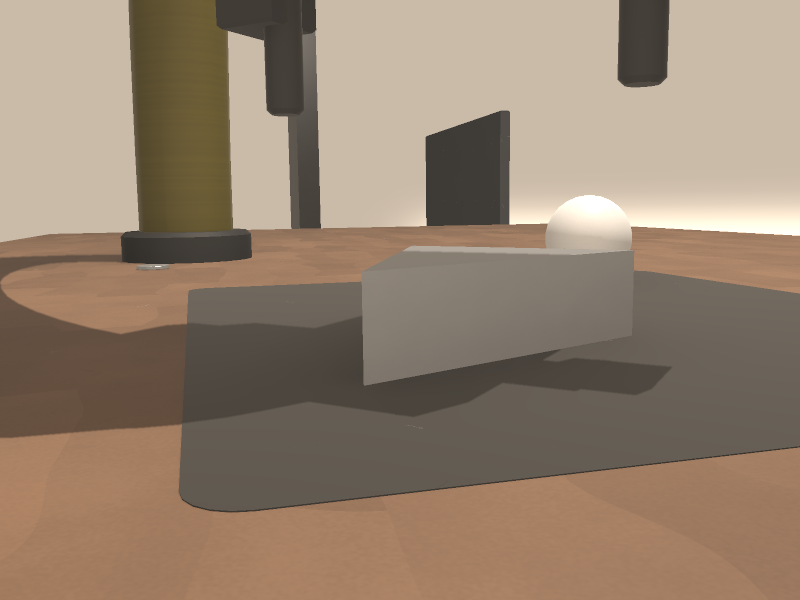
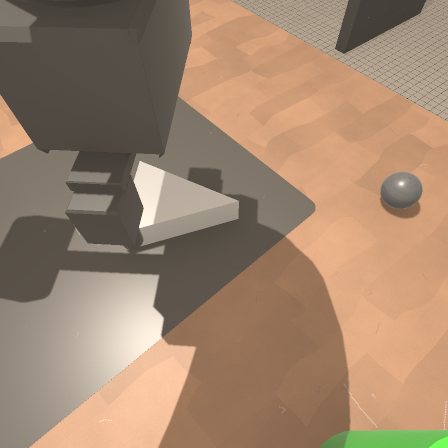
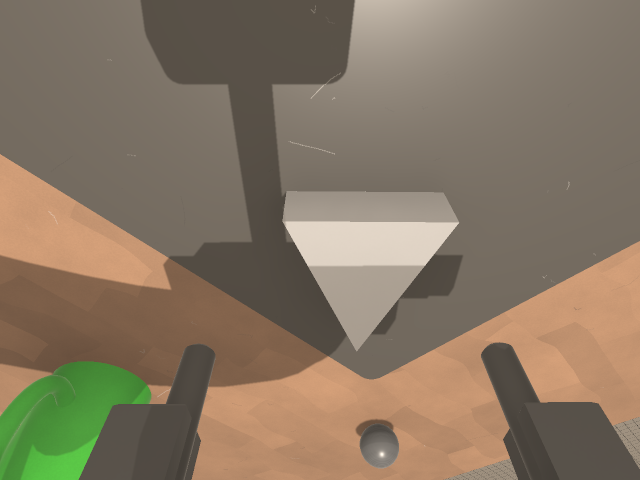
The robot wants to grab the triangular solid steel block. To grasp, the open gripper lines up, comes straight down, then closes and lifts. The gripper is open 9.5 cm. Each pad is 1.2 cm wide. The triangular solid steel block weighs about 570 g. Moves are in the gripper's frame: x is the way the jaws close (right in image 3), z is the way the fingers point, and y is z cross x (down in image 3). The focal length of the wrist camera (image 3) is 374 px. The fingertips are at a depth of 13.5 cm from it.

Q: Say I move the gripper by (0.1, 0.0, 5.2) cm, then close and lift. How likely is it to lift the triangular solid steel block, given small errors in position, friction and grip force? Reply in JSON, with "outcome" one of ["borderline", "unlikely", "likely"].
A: {"outcome": "likely"}

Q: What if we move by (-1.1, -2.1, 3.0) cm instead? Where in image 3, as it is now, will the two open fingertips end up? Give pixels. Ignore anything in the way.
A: (196, 252) and (439, 251)

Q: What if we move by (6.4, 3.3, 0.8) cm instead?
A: (382, 381) and (603, 380)
